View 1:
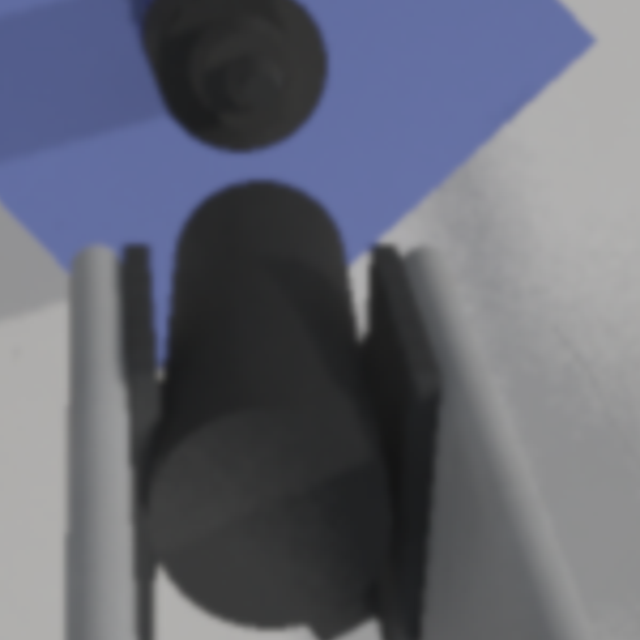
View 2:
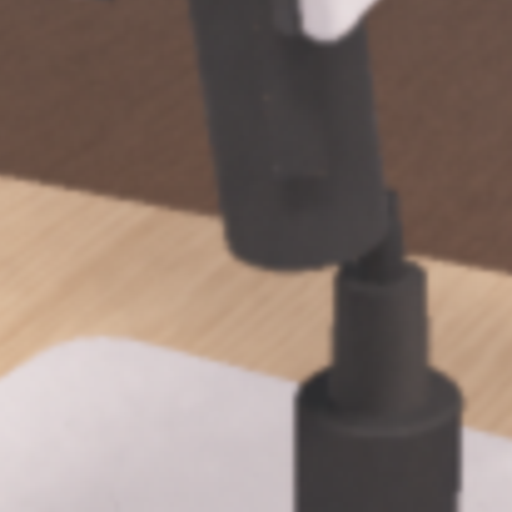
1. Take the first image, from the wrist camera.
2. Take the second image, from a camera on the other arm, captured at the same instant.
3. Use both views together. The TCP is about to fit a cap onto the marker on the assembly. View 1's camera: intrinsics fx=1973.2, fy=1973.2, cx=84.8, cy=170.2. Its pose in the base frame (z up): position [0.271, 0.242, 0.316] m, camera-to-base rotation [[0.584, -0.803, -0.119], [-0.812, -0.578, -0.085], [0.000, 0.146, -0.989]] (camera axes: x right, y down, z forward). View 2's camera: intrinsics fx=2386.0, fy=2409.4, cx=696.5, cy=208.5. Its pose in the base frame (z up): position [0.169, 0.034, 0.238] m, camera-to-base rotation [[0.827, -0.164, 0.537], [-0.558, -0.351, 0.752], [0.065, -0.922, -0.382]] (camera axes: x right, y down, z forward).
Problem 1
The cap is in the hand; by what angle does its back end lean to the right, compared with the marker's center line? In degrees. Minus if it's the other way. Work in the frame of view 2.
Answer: -7
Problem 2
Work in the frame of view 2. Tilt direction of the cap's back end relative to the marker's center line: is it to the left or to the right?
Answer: left
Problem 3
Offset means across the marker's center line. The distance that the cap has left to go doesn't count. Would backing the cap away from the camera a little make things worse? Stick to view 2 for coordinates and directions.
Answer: No
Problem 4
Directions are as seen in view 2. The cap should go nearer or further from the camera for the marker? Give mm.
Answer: Further, 12.6 mm.
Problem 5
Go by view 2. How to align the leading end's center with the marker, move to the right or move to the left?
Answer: right
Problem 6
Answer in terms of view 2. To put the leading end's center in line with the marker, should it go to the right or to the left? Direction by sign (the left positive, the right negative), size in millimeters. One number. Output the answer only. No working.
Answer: -6.7
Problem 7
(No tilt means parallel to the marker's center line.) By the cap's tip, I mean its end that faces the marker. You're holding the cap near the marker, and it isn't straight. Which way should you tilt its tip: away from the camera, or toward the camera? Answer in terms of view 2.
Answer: toward
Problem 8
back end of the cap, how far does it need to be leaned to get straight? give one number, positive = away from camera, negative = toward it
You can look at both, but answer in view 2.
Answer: +4°
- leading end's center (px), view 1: [259, 261]
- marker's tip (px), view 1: [261, 91]
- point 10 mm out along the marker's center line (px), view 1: [272, 104]
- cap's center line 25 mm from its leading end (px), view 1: [263, 369]
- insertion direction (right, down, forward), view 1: [0.00, -0.15, 0.99]
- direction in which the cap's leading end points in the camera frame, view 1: [0.07, -0.27, 0.96]
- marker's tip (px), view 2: [382, 192]
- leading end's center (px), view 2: [308, 234]
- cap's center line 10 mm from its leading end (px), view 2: [294, 132]
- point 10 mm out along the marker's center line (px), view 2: [384, 92]
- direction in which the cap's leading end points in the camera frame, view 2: [0.05, 0.88, 0.46]
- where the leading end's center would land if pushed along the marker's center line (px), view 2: [308, 246]
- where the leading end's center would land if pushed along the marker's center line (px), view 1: [258, 258]
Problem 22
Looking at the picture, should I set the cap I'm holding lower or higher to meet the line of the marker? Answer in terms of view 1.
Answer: higher
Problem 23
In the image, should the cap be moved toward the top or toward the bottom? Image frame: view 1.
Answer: Top
